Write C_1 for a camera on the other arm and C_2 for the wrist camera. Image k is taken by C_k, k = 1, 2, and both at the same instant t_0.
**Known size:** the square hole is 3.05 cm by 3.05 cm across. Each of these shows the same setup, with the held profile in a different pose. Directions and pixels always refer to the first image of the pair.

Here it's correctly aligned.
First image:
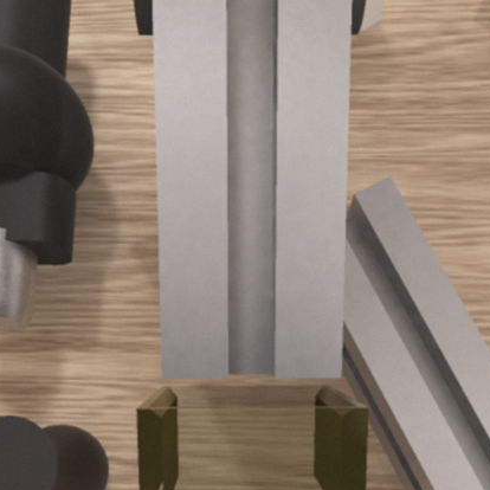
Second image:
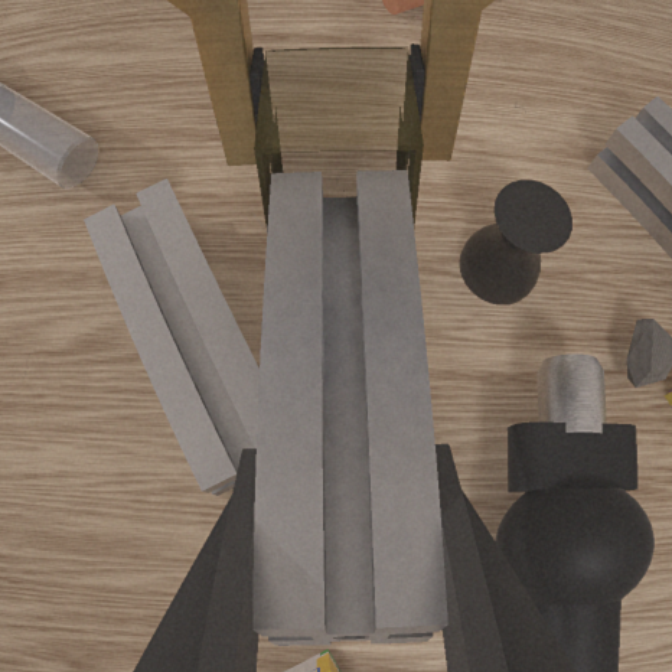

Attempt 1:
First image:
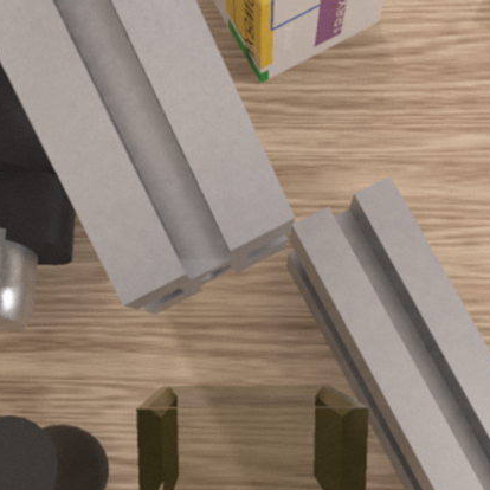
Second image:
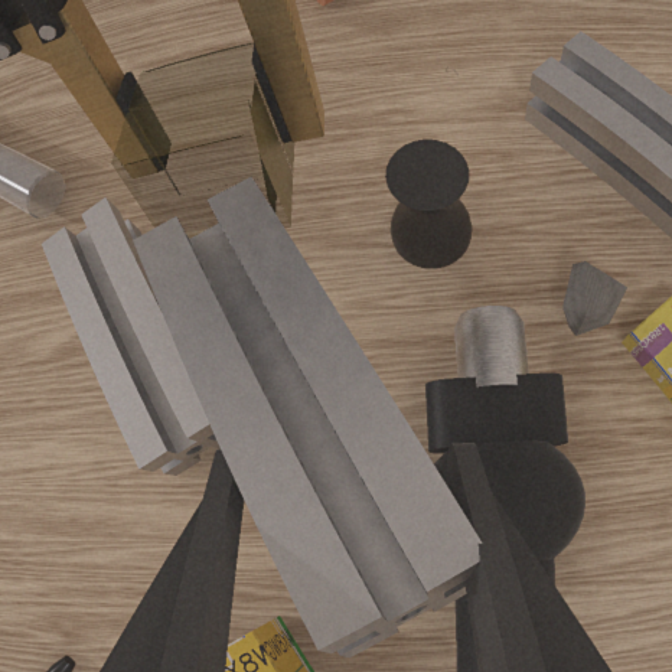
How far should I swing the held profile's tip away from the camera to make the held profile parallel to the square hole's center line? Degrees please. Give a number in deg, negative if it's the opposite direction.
2
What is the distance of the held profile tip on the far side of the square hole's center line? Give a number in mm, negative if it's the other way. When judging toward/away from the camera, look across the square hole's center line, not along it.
-3.3
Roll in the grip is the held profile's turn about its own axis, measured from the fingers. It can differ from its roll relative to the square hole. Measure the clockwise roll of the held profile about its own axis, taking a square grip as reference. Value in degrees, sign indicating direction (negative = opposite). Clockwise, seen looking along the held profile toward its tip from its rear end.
-10
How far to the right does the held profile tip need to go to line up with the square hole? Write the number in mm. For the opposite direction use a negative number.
6.3
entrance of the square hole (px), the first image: (248, 395)
